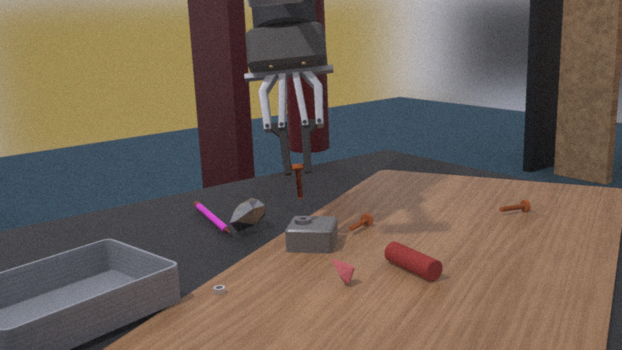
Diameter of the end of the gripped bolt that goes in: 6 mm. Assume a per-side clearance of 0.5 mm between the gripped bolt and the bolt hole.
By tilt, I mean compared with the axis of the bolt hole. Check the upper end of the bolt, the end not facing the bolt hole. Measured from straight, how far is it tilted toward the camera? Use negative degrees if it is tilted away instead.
-24°

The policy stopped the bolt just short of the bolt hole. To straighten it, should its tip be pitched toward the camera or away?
Its tip should be pitched away from the camera.

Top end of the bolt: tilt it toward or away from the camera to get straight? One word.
toward

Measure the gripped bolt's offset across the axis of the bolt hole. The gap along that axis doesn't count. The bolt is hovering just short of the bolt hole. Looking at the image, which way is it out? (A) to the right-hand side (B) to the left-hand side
B

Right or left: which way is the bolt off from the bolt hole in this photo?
It's off to the left.

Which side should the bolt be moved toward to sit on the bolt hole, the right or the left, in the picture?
right

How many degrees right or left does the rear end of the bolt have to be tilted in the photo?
3° right.
